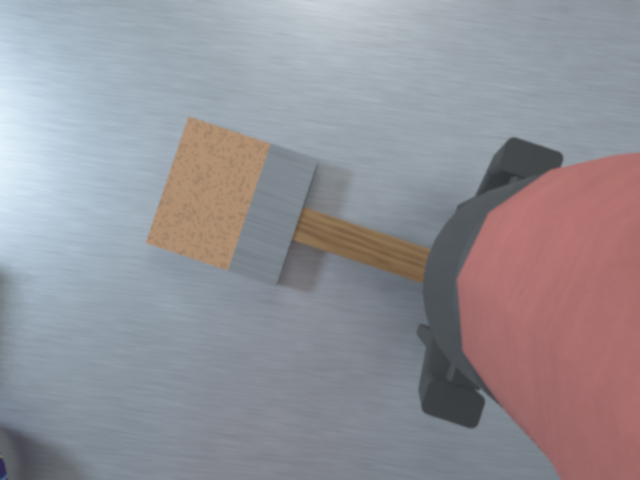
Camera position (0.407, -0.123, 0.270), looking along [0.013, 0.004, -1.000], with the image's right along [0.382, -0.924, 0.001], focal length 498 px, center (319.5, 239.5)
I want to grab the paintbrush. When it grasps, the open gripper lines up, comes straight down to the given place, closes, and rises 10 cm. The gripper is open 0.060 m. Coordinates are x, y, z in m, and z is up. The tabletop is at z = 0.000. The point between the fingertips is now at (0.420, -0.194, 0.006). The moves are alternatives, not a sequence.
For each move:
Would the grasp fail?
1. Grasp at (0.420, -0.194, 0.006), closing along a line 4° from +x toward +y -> No
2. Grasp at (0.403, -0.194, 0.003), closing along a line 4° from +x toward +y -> No
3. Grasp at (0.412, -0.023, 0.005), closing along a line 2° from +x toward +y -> Yes
